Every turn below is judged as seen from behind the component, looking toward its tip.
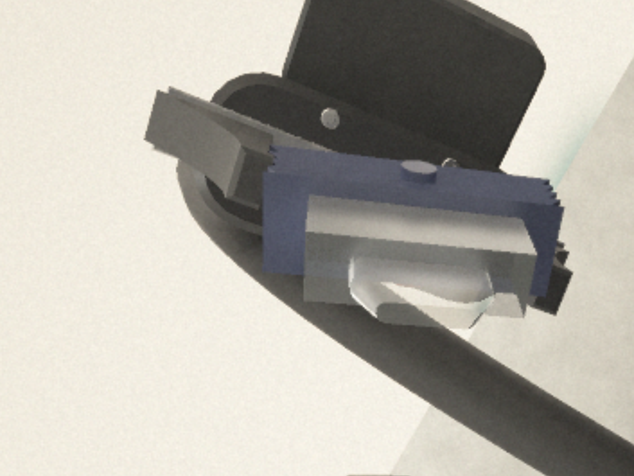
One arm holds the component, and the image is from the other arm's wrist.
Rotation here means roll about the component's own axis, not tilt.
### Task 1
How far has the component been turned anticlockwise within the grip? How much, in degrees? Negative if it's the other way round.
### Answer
-15
